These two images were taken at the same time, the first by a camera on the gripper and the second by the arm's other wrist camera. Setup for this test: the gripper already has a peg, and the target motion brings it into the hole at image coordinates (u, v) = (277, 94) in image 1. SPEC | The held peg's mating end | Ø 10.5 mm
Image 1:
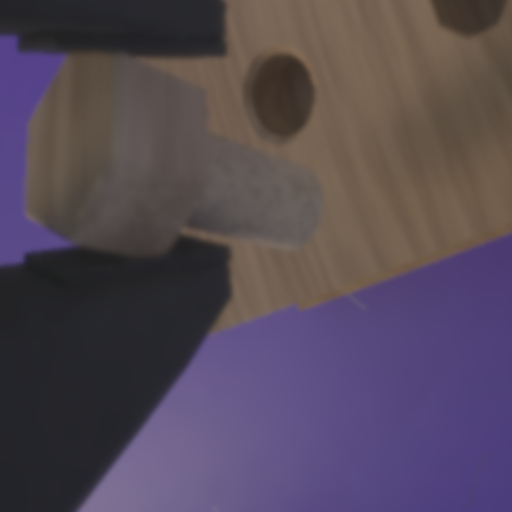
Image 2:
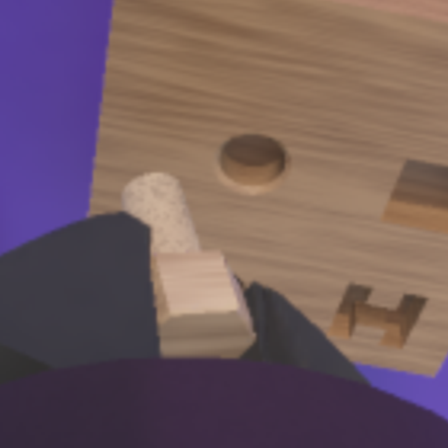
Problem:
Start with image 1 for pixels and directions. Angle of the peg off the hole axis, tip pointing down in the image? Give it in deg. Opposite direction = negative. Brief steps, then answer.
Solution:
Tip at [299, 209]
30 mm back along its center line: [96, 147]
If it were straight, that would be at [108, 247]
The difference has a component of 99.5 px up in the image
At about 10.75 px/mm, that's 99.5 / 10.75 = 9.3 mm
Its tail end leans asin(9.3 / 30) = 18° that way, so its tip points down in the image
Final answer: 18
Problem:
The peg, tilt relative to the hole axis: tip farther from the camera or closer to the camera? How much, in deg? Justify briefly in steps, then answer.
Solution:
If it were straight, the peg would be seen about 40° from end-on
It's seen about 45° from end-on
Its tail end leans 45 - 40 = 5° farther from the camera, so its tip points closer to the camera
Final answer: 5 degrees closer
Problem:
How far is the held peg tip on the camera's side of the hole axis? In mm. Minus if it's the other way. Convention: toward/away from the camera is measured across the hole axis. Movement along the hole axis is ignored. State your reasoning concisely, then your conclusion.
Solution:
Image 1: tip at [299, 209], hole at [277, 94]
Image 2: tip at [150, 191], hole at [252, 164]
Let g be the gap along the axis, d the offset away from image 1's camera, and s the offset downward in image 1
s ≈ 14.9 mm
In image 1 it looks -2.3 mm out along the axis: 0.65 g + 0.76 d - 0.08 s = -2.3
In image 2 it looks 5.5 mm out along the axis: 0.62 g - 0.71 d - 0.34 s = 5.5
Solving: g = 7.8 mm, d = -8.1 mm
Final answer: 8.1
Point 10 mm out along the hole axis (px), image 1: [228, 95]
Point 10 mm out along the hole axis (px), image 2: [249, 202]
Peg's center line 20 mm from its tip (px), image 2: [175, 278]
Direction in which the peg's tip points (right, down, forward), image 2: [-0.20, -0.74, 0.64]
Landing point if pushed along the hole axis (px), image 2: [155, 162]
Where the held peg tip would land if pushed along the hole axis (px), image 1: [335, 201]
